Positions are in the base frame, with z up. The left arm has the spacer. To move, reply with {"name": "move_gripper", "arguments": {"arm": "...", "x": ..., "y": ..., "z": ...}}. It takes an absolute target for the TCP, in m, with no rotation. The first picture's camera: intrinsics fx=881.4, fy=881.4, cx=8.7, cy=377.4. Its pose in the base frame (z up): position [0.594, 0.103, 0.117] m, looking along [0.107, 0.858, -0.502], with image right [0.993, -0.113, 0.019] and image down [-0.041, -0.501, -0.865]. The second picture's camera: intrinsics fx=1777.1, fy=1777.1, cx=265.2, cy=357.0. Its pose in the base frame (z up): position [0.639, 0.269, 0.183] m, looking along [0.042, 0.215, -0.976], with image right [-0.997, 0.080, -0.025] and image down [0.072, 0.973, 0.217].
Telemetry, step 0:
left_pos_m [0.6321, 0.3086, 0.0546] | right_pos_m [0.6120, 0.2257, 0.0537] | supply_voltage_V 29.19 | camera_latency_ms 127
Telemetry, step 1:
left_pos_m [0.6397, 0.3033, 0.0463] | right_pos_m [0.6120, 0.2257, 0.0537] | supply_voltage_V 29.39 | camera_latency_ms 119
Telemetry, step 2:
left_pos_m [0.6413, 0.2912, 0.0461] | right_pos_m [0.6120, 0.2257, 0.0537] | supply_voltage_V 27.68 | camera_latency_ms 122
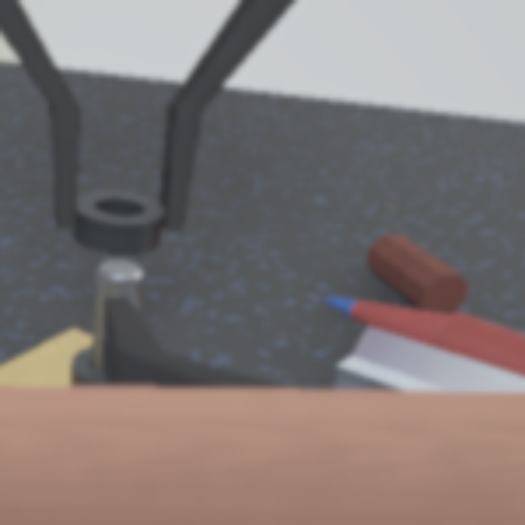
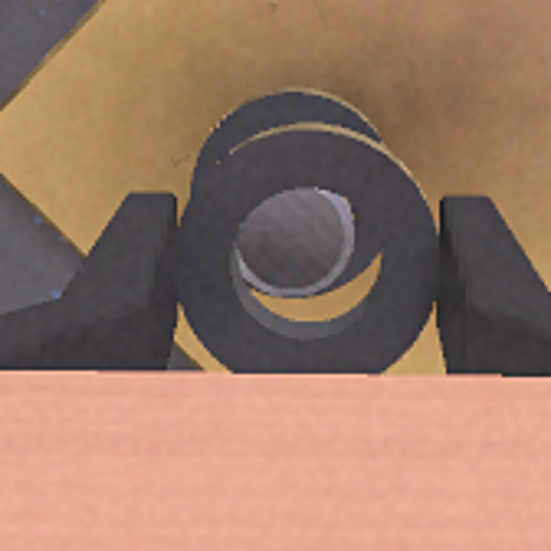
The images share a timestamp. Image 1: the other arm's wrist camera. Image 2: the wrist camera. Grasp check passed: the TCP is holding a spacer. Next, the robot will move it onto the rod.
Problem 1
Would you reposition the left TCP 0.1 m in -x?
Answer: {"name": "move_gripper", "arguments": {"arm": "left", "x": 0.5413, "y": 0.2912, "z": 0.0461}}
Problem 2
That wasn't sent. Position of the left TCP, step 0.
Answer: [0.6321, 0.3086, 0.0546]
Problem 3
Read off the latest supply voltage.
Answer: 27.68 V
